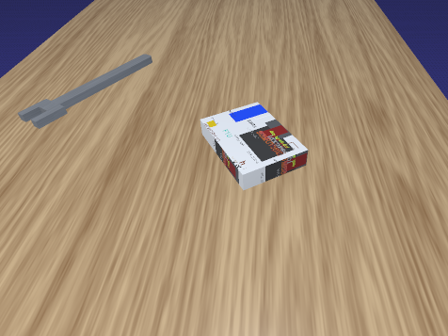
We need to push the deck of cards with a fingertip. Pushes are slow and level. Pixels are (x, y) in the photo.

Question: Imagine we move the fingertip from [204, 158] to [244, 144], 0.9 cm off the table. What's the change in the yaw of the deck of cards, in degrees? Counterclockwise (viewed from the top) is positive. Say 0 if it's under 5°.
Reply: 0
